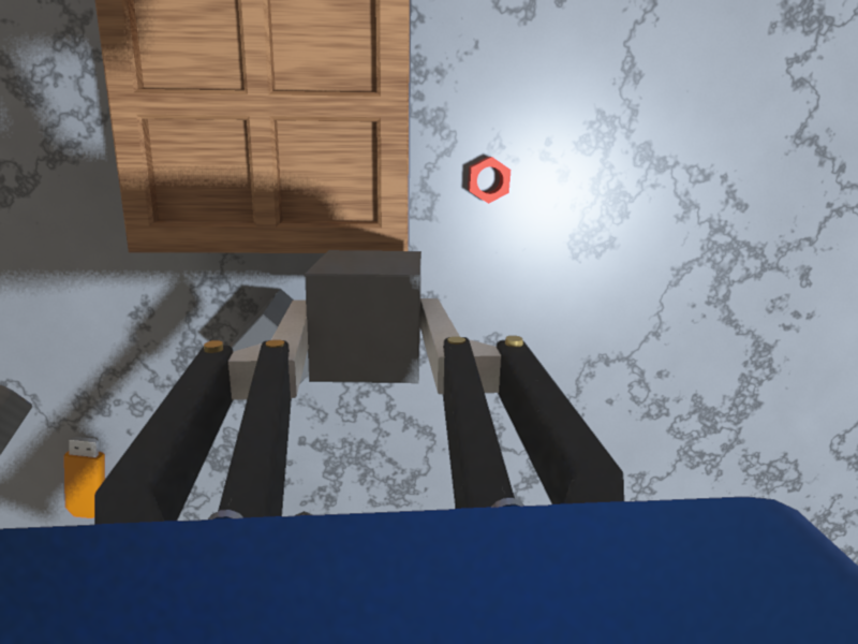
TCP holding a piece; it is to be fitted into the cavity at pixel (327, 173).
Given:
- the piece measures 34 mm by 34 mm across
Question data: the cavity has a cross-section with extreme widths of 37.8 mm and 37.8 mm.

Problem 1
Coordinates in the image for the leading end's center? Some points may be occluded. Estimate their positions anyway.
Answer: (375, 295)
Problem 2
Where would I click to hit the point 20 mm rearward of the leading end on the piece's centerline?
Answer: (370, 308)
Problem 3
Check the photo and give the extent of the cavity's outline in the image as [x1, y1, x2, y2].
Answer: [273, 120, 377, 224]
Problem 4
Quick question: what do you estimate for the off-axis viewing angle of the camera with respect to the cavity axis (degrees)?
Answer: 7
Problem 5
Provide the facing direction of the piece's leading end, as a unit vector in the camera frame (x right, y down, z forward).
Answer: [0.01, -0.26, 0.96]
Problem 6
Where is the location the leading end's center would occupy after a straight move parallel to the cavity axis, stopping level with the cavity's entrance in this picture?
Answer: (376, 286)
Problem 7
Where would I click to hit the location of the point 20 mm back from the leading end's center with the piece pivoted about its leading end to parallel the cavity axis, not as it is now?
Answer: (374, 310)
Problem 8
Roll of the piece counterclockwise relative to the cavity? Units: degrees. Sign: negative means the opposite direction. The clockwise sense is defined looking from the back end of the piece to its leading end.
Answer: 0
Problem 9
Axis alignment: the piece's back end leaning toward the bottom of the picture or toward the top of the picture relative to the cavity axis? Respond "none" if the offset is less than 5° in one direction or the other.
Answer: none
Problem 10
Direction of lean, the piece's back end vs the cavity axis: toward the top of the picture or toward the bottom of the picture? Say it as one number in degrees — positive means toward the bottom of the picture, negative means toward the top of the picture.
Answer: -2
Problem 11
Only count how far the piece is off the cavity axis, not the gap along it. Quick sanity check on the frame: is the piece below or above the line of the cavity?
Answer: Below
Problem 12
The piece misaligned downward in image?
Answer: Yes
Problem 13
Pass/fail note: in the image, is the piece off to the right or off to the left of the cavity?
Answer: Off to the right
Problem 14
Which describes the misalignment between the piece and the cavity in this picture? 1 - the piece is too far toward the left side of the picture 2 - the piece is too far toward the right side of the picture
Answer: 2
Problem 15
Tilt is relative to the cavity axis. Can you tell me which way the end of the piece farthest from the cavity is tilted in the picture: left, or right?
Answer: Left
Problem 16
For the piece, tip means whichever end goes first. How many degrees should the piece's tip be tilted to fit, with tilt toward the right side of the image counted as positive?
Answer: -3°
